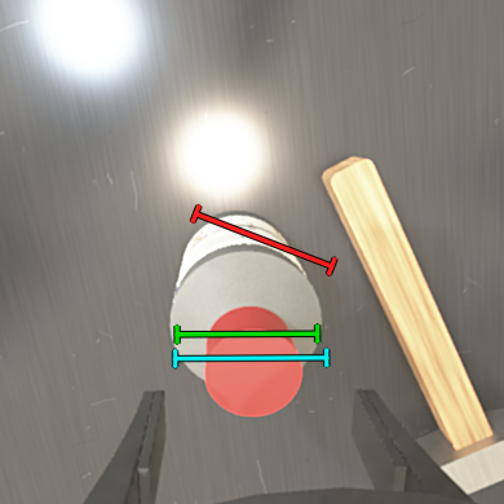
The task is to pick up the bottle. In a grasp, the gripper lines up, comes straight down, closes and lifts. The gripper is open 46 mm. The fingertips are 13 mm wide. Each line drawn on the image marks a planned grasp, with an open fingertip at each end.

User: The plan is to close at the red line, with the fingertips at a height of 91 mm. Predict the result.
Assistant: The fingers miss it, and close on air.
